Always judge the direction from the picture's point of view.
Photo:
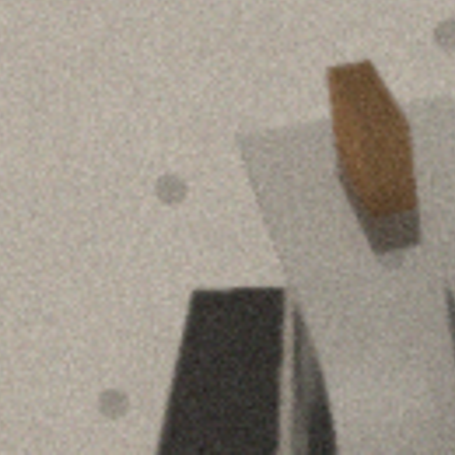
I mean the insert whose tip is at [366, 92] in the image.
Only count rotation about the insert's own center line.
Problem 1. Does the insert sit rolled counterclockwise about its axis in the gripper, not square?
Yes
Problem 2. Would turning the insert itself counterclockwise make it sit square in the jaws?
No
